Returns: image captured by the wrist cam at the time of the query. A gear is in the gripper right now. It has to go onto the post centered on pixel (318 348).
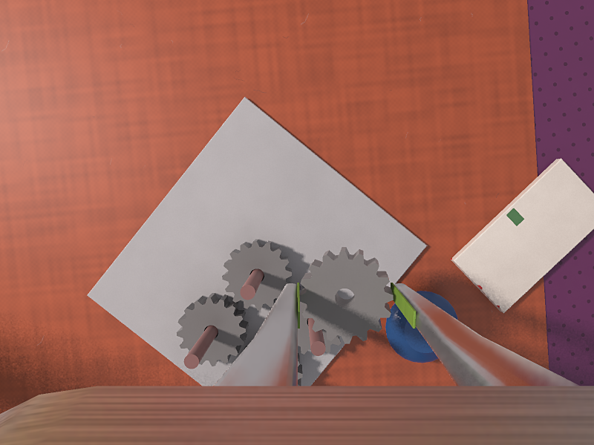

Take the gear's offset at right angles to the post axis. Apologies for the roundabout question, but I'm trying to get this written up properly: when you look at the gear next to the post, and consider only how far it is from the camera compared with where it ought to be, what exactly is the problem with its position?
It's too close to the camera

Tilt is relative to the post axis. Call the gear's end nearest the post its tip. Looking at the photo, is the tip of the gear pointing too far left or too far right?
It's pointing too far right.

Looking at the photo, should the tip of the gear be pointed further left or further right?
It should be pointed further left.

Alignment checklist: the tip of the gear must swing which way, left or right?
left

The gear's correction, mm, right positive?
-21.2 mm

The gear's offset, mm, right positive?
21.2 mm

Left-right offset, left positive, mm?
-21.2 mm
